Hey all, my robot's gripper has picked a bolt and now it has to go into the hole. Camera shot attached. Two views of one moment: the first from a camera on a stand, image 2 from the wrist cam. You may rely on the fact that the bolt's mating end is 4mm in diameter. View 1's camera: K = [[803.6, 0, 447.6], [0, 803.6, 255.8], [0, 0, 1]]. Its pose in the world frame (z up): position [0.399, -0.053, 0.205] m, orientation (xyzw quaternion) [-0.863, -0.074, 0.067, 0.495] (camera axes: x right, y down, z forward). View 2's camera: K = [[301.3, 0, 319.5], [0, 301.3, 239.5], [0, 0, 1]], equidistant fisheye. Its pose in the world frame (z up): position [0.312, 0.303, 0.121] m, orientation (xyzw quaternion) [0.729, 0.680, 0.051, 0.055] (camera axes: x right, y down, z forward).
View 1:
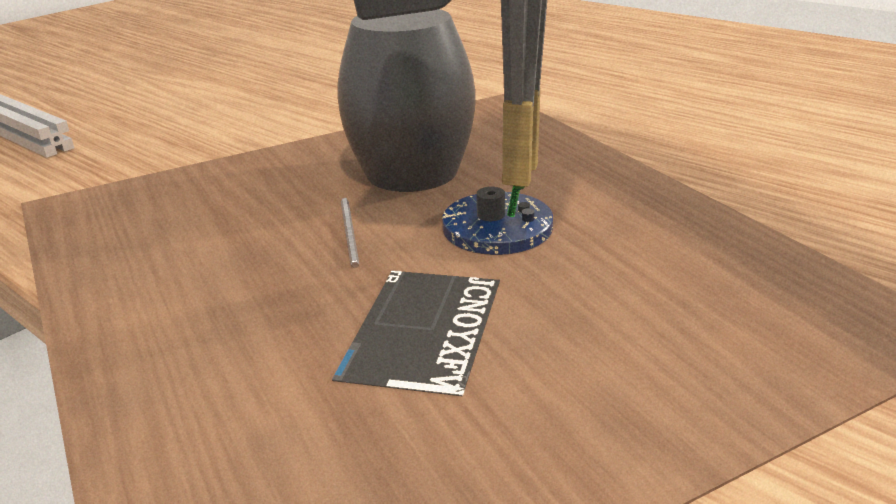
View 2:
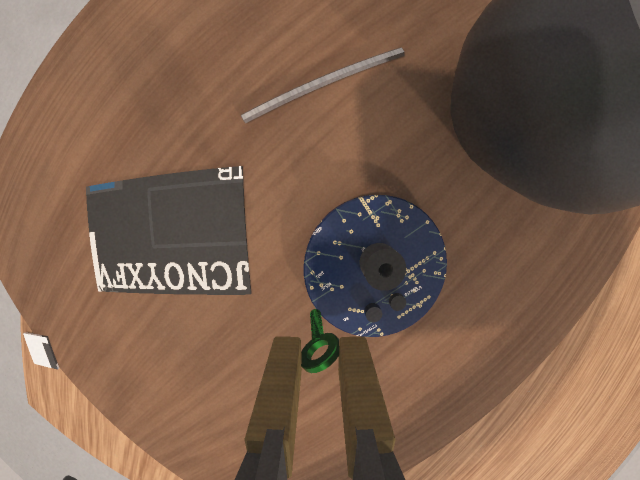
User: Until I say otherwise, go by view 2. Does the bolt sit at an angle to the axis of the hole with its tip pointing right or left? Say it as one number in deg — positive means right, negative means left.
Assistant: -1
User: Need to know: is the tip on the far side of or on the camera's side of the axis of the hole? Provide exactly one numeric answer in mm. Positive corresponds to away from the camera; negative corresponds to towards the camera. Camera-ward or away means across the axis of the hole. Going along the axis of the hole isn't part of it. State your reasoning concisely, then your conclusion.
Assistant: View 2: tip at (315, 313), hole at (385, 270)
View 1: tip at (510, 215), hole at (490, 192)
Let g be the gap along the axis, d the offset away from view 2's camera, and s the offset to the right in view 2
s ≈ -28.1 mm
In view 2 it looks -4.2 mm out along the axis: 0.33 g + 0.86 d + 0.39 s = -4.2
In view 1 it looks -11.4 mm out along the axis: 0.9 g + 0.03 d + 0.43 s = -11.4
Solving: g = 0.5 mm, d = 7.7 mm
Answer: 7.7
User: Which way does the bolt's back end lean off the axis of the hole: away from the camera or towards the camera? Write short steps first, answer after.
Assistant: Tip at (315, 313)
20 mm back along its center line: (319, 348)
If it were straight, that would be at (314, 339)
The difference has a component of 11.2 px away from the camera
At about 2.97 px/mm, that's 11.2 / 2.97 = 3.8 mm
Its back end leans asin(3.8 / 20) = 11° that way, so its tip points towards the camera
Answer: away
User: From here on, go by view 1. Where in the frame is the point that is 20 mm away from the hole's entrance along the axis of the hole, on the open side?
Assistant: (490, 157)
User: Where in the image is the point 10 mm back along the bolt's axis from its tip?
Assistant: (514, 197)
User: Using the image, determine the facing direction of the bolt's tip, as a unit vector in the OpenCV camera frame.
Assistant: [-0.15, 0.87, 0.48]
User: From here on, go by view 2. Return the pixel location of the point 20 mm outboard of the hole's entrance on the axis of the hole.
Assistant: (400, 287)
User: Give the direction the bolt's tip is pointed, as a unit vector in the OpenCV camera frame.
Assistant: [-0.07, -0.32, 0.94]
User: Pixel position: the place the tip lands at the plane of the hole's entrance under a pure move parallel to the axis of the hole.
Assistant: (315, 312)
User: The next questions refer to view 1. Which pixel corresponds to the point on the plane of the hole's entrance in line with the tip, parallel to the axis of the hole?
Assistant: (510, 216)
